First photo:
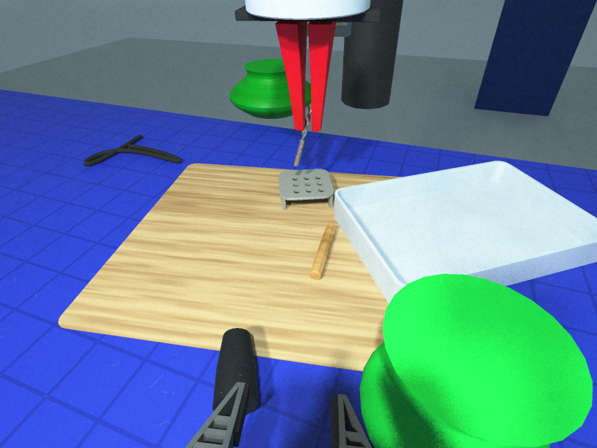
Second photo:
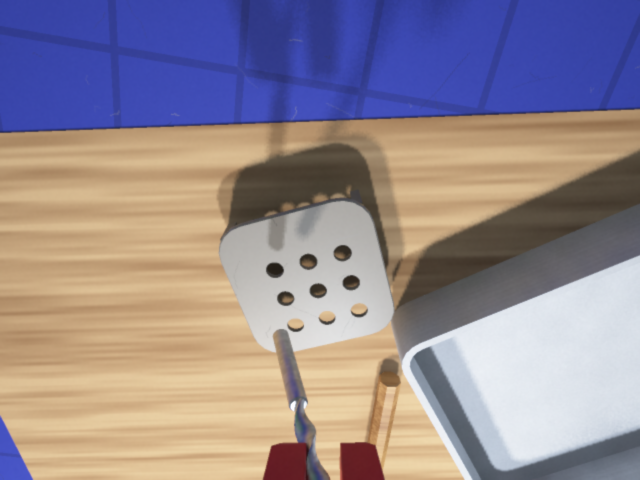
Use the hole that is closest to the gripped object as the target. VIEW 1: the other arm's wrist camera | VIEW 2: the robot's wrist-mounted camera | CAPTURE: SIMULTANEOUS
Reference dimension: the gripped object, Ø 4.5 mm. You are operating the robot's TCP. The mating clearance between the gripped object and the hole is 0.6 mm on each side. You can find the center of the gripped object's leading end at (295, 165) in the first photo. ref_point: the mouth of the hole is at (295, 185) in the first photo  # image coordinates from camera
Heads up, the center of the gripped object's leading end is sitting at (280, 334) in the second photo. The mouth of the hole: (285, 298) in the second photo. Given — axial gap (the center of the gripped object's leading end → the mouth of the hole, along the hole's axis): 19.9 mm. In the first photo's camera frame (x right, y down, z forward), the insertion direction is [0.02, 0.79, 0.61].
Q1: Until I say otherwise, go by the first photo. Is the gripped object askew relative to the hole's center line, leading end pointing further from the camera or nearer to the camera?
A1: Further
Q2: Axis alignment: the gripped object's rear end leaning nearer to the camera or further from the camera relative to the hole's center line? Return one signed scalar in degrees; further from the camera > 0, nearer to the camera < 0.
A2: -3
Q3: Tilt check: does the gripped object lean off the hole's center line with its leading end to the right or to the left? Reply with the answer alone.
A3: Left
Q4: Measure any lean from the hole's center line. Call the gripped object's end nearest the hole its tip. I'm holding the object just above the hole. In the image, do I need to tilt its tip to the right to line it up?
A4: Yes
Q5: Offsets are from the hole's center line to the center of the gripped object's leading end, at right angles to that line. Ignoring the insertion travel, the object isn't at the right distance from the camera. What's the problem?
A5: It's too far from the camera.
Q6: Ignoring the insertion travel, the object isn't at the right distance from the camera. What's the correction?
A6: Bring it closer to the camera.
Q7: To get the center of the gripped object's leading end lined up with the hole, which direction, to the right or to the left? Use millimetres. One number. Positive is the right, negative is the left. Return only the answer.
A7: 0
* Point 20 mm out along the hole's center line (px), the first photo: (295, 165)
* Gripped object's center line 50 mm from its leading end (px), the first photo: (309, 113)
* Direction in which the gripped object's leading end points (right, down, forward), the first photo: [-0.22, 0.74, 0.64]
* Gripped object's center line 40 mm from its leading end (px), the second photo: (312, 459)
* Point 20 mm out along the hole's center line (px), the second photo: (280, 337)
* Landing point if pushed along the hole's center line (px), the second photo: (285, 296)
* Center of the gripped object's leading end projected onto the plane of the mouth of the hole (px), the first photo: (296, 184)
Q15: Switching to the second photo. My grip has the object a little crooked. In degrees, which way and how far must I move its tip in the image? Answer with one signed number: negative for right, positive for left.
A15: -14°
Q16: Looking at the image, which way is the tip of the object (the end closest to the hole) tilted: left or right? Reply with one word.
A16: left
